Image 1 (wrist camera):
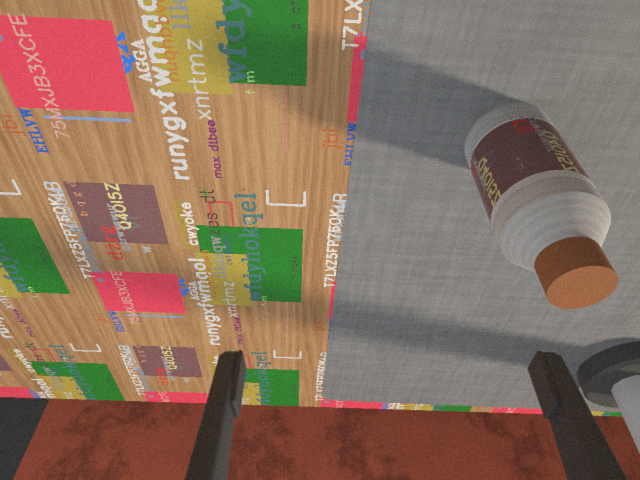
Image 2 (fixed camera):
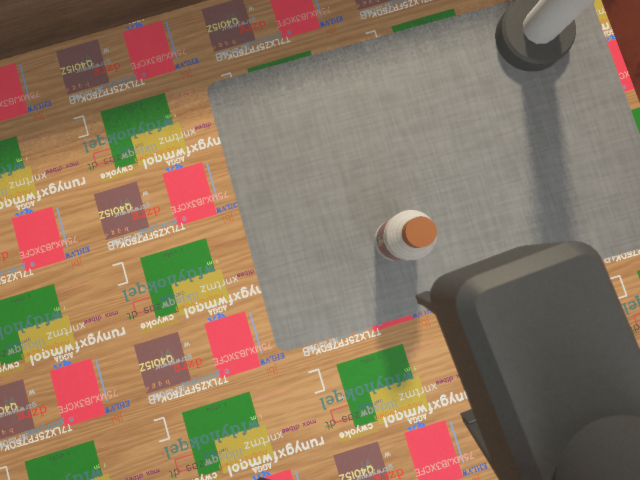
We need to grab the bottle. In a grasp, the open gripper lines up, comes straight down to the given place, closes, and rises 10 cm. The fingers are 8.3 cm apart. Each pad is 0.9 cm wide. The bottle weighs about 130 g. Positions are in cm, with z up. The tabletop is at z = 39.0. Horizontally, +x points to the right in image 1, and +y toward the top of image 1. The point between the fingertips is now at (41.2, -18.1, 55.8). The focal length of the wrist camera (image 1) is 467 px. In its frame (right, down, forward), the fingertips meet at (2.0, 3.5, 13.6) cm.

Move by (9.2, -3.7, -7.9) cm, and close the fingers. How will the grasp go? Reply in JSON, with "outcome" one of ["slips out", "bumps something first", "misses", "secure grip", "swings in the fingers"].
{"outcome": "secure grip"}

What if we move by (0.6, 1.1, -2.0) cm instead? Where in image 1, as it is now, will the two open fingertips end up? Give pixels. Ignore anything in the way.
(269, 282) and (543, 282)

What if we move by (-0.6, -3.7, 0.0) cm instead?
(240, 416) and (480, 417)

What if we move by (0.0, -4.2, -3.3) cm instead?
(266, 344) and (472, 344)
